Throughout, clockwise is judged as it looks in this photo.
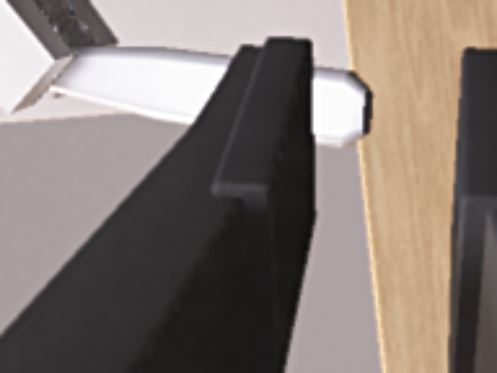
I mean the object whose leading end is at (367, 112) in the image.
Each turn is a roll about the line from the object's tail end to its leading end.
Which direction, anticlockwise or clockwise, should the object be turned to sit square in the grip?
anticlockwise
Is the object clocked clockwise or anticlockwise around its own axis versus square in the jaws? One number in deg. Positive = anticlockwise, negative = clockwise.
-11
